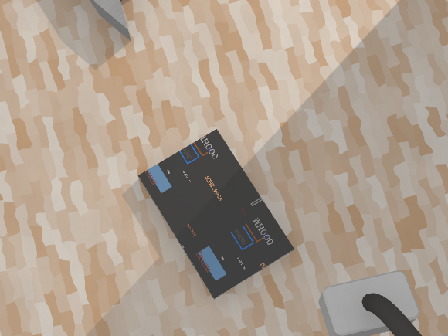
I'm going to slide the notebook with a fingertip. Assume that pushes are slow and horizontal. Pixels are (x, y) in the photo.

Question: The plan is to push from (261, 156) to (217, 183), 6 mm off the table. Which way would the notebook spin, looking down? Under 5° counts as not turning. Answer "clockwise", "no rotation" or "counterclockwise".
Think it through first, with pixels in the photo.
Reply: In the photo, it goes mostly left.
The center of mass is at (215, 213).
The push's line passes above the center of mass.
Pushing left, above the center of mass, turns it counterclockwise.
Answer: counterclockwise
